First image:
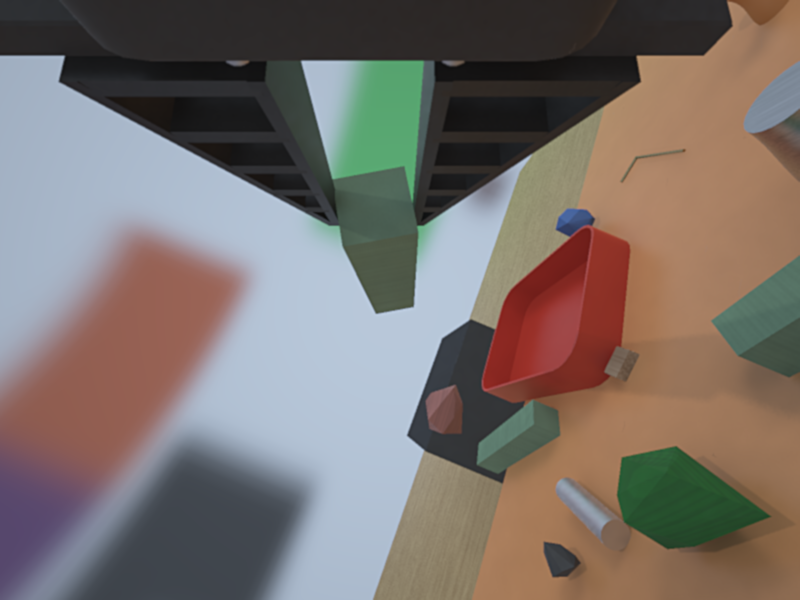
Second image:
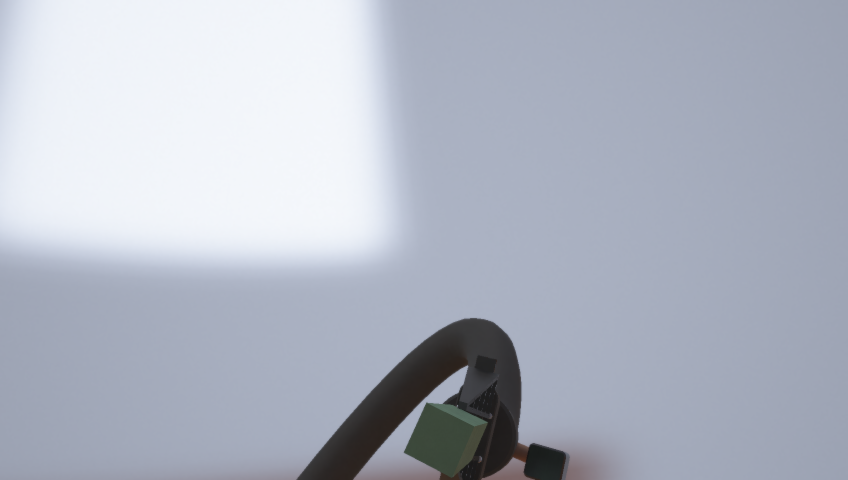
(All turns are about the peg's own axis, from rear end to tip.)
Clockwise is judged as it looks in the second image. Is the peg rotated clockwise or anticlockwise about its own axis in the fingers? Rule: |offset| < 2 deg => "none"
clockwise

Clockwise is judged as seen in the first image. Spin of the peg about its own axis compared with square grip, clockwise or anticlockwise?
anticlockwise

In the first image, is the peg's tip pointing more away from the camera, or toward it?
away

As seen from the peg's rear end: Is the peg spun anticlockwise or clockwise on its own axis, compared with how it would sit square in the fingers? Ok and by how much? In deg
10 deg anticlockwise
